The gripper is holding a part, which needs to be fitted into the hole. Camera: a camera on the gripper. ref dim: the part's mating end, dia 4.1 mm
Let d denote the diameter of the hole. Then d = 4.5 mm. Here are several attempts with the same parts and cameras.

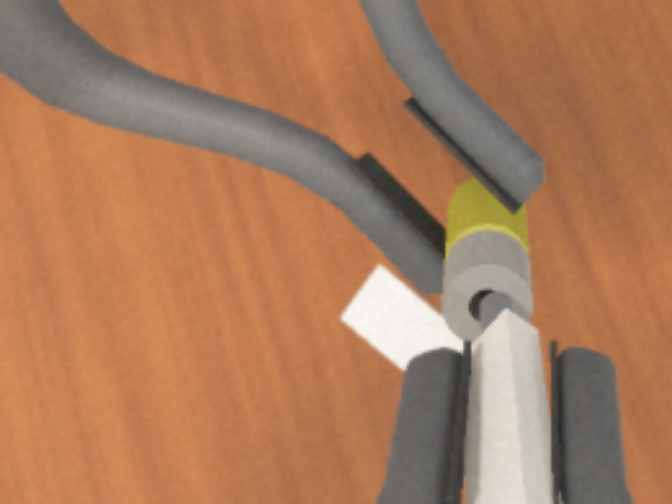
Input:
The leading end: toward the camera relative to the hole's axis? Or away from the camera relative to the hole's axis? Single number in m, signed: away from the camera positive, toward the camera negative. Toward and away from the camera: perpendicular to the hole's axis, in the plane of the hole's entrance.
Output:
0.000
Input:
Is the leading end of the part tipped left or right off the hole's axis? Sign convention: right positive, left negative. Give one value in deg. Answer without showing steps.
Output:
-2

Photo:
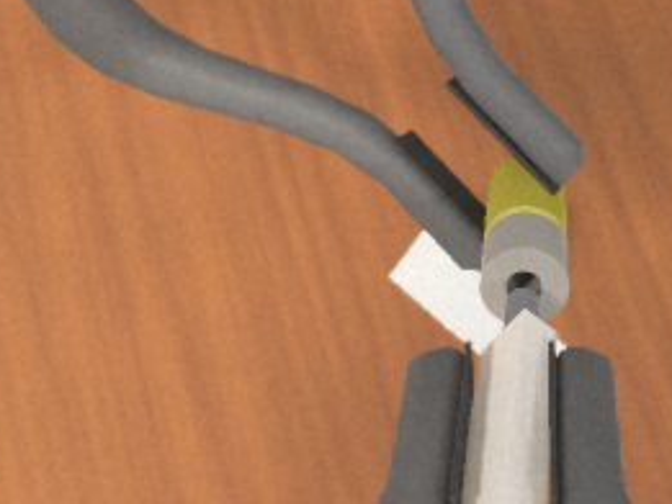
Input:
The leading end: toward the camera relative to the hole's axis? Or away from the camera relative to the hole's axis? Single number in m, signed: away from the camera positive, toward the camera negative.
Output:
0.000
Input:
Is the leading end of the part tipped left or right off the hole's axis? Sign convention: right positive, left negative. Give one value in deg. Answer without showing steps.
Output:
3

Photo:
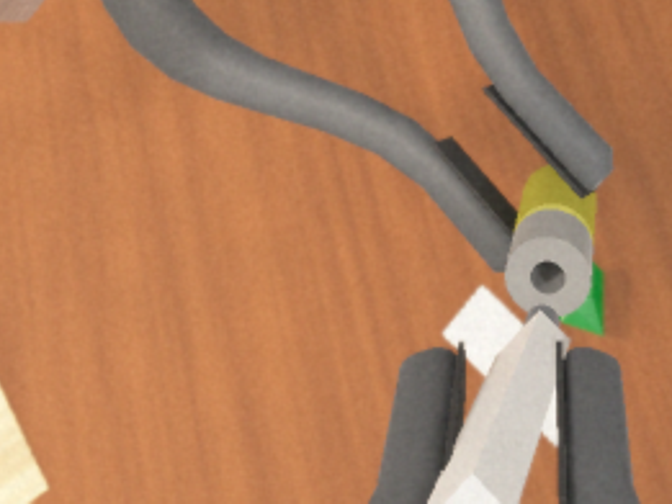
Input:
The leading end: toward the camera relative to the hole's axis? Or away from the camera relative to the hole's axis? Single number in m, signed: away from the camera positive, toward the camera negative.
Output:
0.001
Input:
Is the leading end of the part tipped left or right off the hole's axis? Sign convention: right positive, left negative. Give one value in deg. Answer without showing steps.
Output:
6
